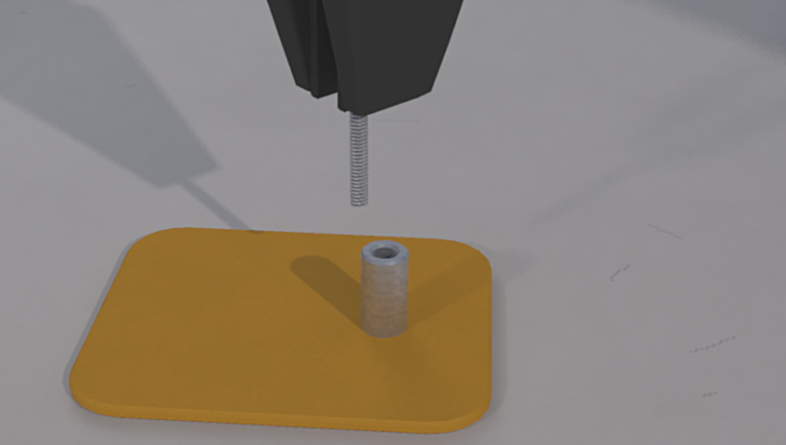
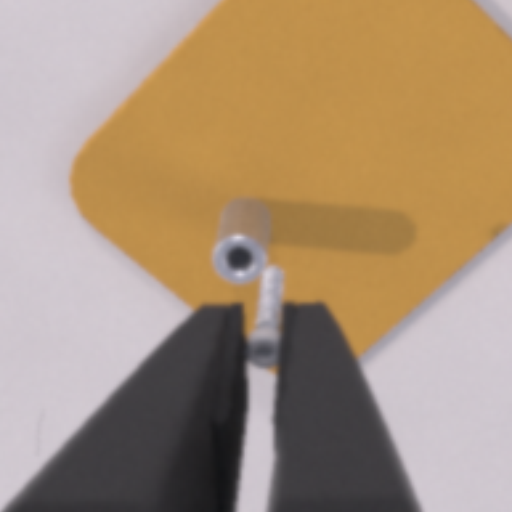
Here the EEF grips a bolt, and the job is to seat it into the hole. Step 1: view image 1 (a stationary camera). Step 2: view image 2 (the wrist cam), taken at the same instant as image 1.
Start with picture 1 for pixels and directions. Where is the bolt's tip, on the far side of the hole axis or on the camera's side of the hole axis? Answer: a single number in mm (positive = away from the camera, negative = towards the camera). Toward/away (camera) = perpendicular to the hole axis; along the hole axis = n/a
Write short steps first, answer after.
Picture 1: tip at (359,204), hole at (384,250)
Picture 2: tip at (272,275), hole at (239,260)
Let g be the gap along the axis, d the offset away from picture 1's camera, and s the offset to the right in picture 1
s ≈ -4.2 mm
In picture 1 it looks 7.3 mm out along the axis: 0.86 g + 0.51 d + 0.01 s = 7.3
In picture 2 it looks 4.9 mm across the axis (right is positive): 0.87 d - 0.5 s = 4.9
Solving: g = 6.6 mm, d = 3.2 mm
Answer: 3.2
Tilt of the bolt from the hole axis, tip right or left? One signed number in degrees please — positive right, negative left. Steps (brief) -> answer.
Tip at (359,204)
10 mm back along its center line: (358,149)
If it were straight, that would be at (359,148)
The difference has a component of 0.5 px left
At about 6.37 px/mm, that's 0.5 / 6.37 = 0.1 mm
Its back end leans asin(0.1 / 10) = 1° that way, so its tip points right
Answer: 1
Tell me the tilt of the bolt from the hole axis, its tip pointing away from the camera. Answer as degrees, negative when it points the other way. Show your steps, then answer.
Tip at (359,204)
10 mm back along its center line: (358,149)
If it were straight, that would be at (359,148)
The difference has a component of 0.1 px towards the camera
At about 2.79 px/mm, that's 0.1 / 2.79 = 0.0 mm
Its back end leans asin(0.0 / 10) = 0° that way
Answer: 0
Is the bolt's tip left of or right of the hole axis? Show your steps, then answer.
Tip at (359,204), hole at (384,250)
Gap along the axis ≈ 6.6 mm
Pushed straight in, it lands at (359,240)
Its miss has a component of 25.8 px left
Scale that way ≈ 6.17 px/mm
Offset = 25.8 / 6.17 = 4.2 mm
Answer: left
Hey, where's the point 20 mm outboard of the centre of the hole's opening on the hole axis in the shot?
(386,138)
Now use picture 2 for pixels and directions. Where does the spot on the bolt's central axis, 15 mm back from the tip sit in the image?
(267,328)
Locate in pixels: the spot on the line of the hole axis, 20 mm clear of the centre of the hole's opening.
(227,330)
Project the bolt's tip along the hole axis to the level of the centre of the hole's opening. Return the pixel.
(275,254)
